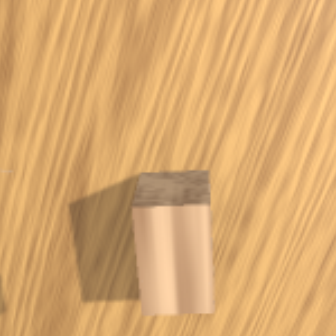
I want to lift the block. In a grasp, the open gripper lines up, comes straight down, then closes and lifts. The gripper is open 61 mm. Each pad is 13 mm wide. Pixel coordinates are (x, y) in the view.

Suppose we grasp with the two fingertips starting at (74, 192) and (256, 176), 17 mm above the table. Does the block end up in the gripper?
Yes.
